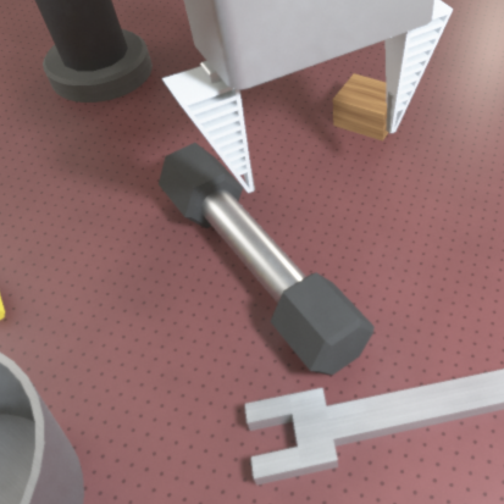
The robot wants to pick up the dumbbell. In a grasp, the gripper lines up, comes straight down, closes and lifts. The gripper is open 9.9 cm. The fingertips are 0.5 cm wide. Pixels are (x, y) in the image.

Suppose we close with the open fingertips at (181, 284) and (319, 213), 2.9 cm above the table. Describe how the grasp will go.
It slips out of the fingers as they lift.
